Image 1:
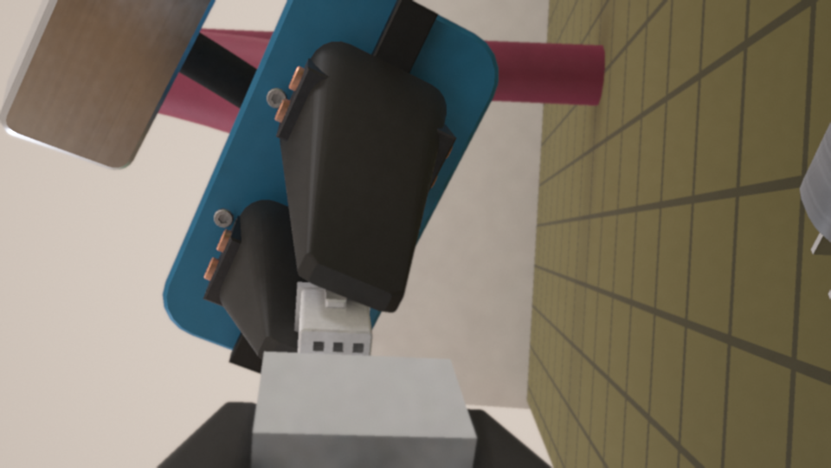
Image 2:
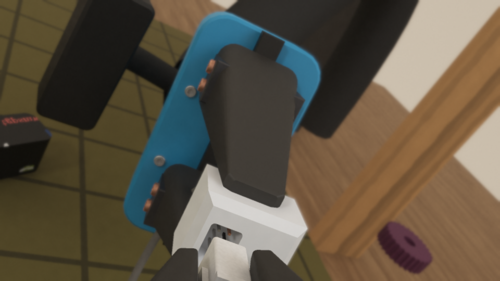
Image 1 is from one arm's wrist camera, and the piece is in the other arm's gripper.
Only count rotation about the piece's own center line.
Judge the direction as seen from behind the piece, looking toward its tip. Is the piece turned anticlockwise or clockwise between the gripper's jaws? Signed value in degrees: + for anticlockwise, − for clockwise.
-20
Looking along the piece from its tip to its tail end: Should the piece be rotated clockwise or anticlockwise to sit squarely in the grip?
Clockwise
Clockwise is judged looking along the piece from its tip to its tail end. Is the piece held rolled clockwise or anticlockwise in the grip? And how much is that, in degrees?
Anticlockwise, 20°
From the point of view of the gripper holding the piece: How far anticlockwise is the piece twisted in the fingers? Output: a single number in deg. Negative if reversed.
-20
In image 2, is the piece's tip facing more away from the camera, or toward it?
Away
